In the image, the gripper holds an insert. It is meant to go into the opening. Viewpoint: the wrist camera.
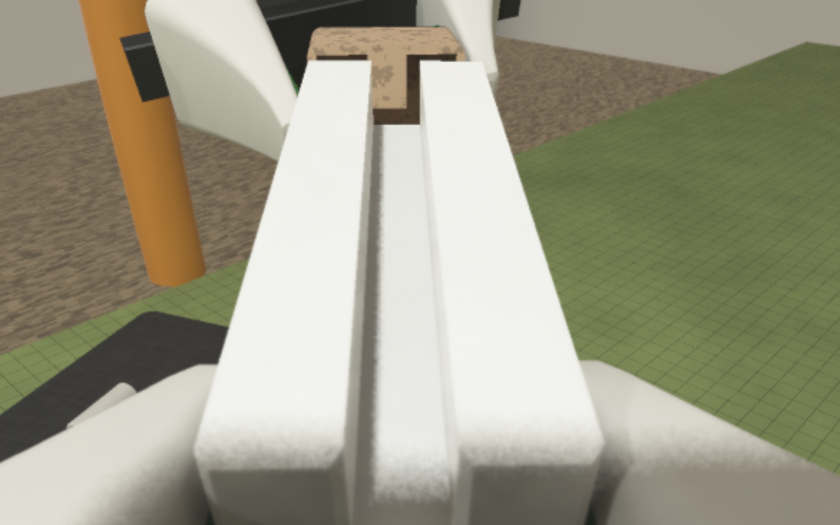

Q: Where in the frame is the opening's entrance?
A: x=388, y=128

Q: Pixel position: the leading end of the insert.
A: x=396, y=146

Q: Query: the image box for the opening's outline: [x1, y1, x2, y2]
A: [317, 54, 455, 196]

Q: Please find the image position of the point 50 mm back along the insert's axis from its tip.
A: x=398, y=257

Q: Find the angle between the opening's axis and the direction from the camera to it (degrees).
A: 15 degrees

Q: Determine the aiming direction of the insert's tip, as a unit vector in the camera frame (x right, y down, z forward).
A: [-0.04, -0.68, 0.73]

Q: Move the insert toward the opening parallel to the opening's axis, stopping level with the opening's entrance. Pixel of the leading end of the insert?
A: x=388, y=105

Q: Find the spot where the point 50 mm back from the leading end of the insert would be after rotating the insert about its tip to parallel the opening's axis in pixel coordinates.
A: x=413, y=234

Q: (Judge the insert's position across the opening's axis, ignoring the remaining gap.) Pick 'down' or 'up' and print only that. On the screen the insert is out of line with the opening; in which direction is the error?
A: up

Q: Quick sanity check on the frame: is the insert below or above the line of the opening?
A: Above

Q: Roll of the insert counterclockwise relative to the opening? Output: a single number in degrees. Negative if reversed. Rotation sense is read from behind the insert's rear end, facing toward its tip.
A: 0

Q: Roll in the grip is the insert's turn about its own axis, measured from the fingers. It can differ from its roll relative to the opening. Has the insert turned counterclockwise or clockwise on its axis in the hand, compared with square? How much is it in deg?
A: 0 degrees

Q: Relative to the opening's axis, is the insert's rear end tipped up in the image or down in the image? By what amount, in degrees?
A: down, 5 degrees

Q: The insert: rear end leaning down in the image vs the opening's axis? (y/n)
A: yes
